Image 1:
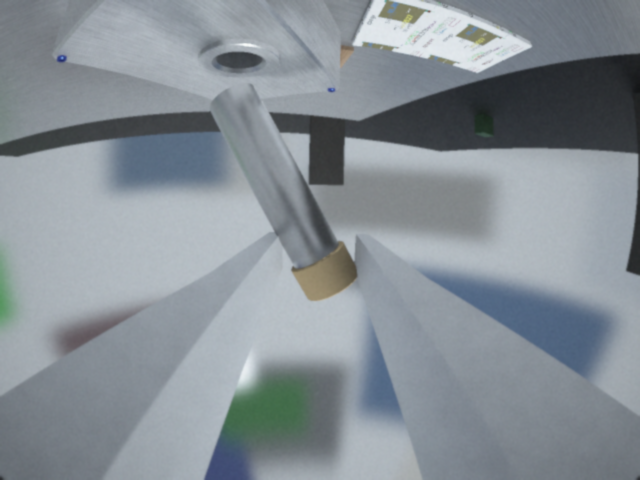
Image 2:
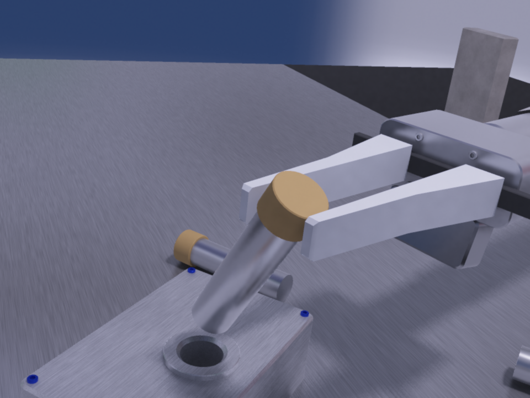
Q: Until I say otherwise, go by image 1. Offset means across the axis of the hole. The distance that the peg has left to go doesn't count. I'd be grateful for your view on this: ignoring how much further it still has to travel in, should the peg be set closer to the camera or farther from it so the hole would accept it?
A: farther
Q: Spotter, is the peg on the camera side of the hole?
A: Yes
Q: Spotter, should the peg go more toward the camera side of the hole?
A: No
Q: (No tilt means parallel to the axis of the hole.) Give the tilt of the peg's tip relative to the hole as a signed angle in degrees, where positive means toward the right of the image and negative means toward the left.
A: -27.2°
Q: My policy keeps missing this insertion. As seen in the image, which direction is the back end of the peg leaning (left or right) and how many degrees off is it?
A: Right, 27.2 degrees
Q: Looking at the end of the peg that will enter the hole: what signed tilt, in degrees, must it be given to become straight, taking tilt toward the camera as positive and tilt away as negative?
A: 11.1°
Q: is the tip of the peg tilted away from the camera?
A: yes
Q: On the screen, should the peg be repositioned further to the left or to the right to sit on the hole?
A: It should be repositioned further to the right.
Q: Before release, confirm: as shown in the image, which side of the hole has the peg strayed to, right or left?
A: Left
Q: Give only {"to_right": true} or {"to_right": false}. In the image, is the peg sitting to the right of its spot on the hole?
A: {"to_right": false}
